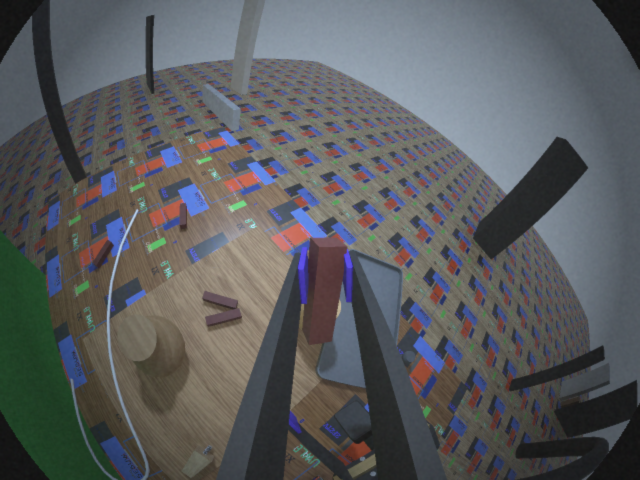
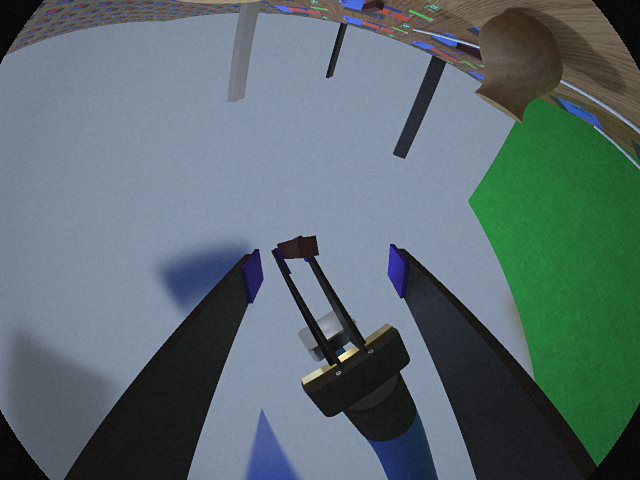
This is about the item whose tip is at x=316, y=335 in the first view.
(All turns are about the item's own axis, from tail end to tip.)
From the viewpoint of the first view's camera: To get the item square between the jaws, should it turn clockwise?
yes
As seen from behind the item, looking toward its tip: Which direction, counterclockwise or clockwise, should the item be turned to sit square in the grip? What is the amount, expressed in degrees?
clockwise, 20°
